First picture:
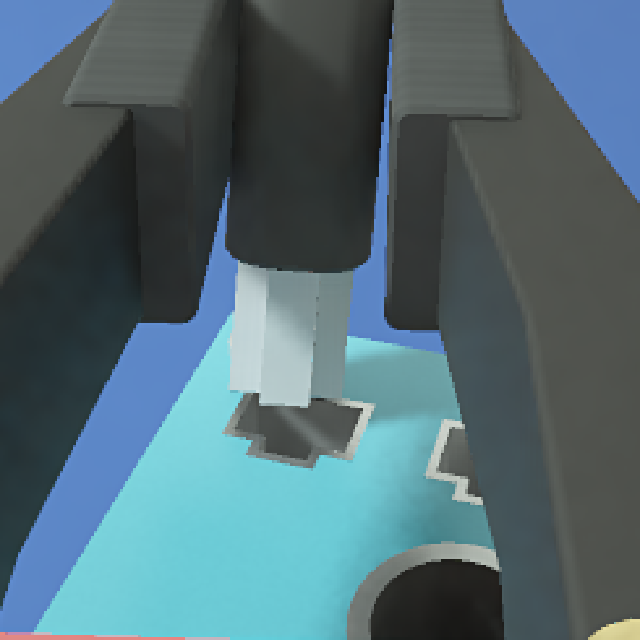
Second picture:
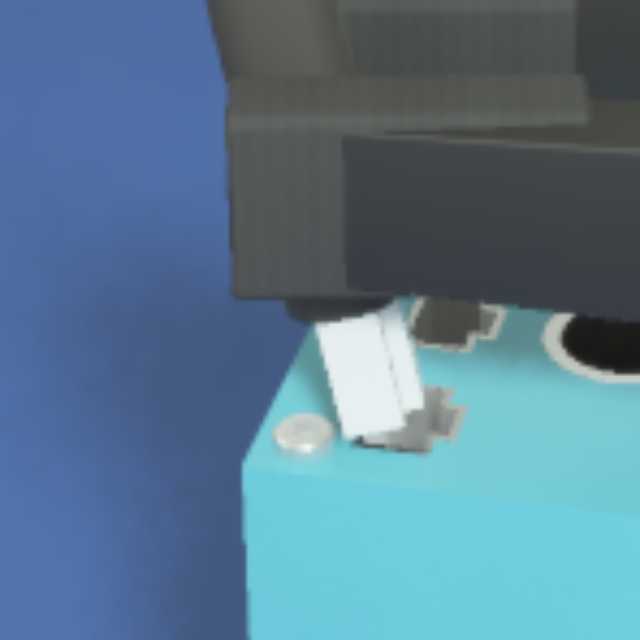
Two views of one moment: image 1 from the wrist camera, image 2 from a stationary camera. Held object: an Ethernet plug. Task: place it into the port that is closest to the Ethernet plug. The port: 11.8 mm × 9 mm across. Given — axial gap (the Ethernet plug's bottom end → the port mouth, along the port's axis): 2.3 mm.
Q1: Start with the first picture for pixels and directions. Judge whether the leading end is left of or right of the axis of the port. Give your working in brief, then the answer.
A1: Leading end at (287, 381), port at (299, 419)
Gap along the axis ≈ 2.3 mm
Pushed straight in, it lands at (287, 398)
Its miss has a component of 12.2 px left
Scale that way ≈ 9.61 px/mm
Offset = 12.2 / 9.61 = 1.3 mm
So: Left

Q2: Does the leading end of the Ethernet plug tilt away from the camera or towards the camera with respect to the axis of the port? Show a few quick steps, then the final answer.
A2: If it were straight, the Ethernet plug would be seen about 51° from end-on
It's seen about 62° from end-on
Its rear end leans 62 - 51 = 11° away from the camera, so its leading end points towards the camera
So: Towards

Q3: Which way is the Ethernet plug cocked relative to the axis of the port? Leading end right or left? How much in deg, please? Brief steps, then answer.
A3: Leading end at (287, 381)
30 mm back along its center line: (310, 108)
If it were straight, that would be at (288, 130)
The difference has a component of 21.2 px right
At about 10.24 px/mm, that's 21.2 / 10.24 = 2.1 mm
Its rear end leans asin(2.1 / 30) = 4° that way, so its leading end points left
So: Left, 4 deg

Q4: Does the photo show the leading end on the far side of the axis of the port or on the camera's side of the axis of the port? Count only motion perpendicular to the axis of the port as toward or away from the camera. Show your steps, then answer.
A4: The first picture: leading end at (287, 381), port at (299, 419)
The second picture: leading end at (375, 407), port at (404, 416)
Let g be the gap along the axis, d the offset away from the first picture's camera, and s the offset to the right in the first picture
s ≈ -1.3 mm
In the first picture it looks 3.9 mm out along the axis: 0.76 g + 0.65 d = 3.9
In the second picture it looks -3.2 mm across the axis (right is positive): -1.0 d - 0.08 s = -3.2
Solving: g = 2.3 mm, d = 3.3 mm
So: Far side

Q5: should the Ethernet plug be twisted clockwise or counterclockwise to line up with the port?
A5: clockwise

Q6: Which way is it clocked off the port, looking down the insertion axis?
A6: Counterclockwise
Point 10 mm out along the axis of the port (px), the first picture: (300, 340)
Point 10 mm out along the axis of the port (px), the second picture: (403, 340)
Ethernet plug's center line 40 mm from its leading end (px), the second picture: (292, 81)
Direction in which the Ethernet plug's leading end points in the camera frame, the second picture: [0.18, 0.86, 0.47]
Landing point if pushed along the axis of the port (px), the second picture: (375, 424)
